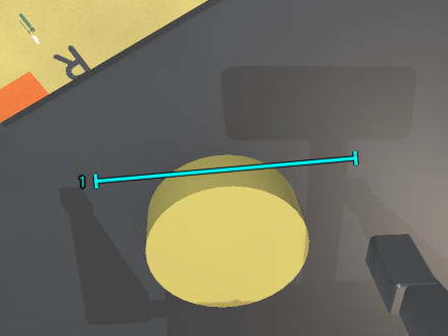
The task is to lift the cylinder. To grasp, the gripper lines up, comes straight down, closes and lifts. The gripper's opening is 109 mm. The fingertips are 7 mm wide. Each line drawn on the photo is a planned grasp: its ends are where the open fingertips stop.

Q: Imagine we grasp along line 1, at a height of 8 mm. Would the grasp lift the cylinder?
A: No.
